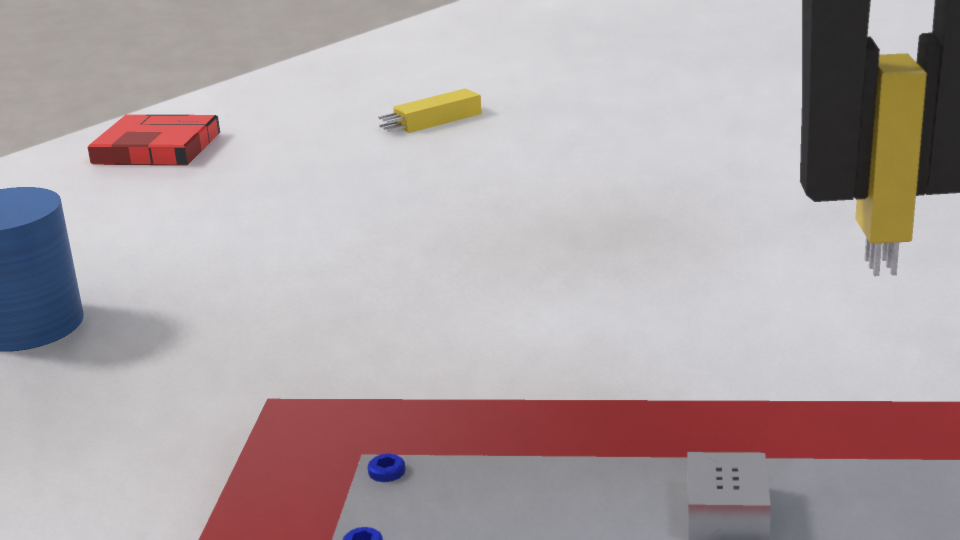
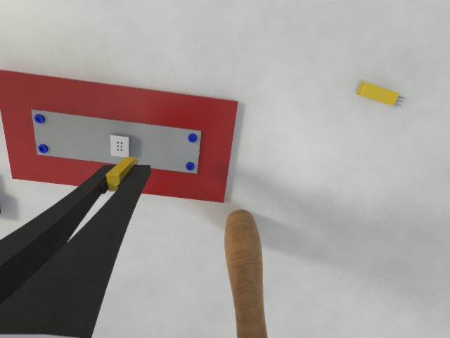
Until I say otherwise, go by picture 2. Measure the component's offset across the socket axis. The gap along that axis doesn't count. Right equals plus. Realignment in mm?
-22.5 mm

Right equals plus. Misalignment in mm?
22.5 mm

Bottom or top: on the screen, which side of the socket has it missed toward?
top

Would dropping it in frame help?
Yes

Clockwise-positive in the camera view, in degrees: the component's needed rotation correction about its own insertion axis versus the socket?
7°
